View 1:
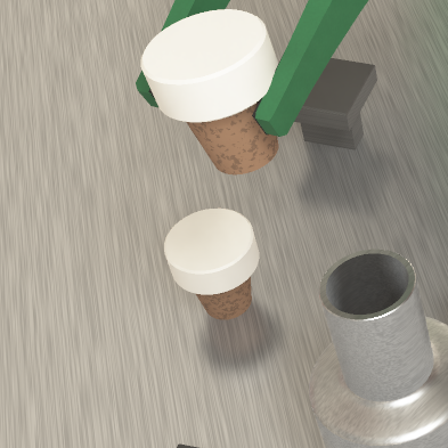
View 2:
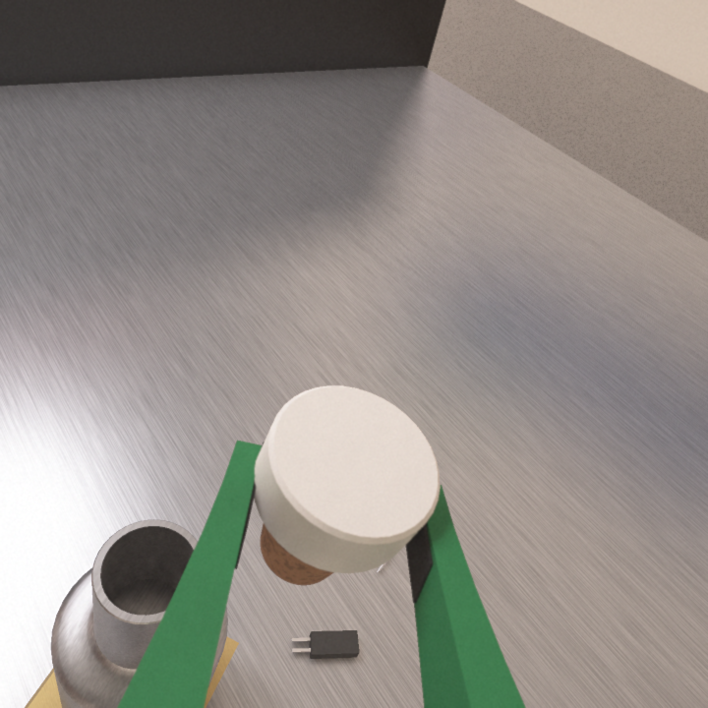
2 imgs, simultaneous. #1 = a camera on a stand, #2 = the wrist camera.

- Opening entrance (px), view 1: [367, 283]
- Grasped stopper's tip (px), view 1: [246, 153]
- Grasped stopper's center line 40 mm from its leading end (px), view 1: [207, 56]
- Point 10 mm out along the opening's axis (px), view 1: [362, 263]
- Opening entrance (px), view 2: [150, 568]
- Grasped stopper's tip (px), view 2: [300, 544]
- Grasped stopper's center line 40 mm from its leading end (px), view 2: [351, 466]
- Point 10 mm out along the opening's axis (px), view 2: [151, 554]
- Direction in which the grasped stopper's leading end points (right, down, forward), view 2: [-0.35, 0.65, 0.67]
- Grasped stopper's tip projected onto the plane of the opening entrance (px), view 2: [269, 608]
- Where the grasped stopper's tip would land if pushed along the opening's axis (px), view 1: [277, 248]
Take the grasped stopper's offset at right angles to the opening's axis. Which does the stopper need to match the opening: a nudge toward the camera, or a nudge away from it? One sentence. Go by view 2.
It needs a nudge away from the camera.
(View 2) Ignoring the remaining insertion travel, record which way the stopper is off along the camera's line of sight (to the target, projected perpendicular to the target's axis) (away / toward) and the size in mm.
Toward, 4 mm
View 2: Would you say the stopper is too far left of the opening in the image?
No
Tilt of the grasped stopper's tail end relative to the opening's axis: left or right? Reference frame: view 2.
Right
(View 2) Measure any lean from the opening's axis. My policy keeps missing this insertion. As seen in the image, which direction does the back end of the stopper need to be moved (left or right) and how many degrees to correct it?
Left, 4 degrees
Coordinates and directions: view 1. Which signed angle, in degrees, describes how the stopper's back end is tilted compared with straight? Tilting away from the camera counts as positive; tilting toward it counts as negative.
+2°
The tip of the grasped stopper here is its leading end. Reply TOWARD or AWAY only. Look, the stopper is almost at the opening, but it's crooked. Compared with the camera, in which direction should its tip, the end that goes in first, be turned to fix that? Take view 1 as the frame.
AWAY
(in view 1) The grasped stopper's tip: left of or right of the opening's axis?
Left
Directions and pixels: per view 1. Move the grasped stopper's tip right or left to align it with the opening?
Right
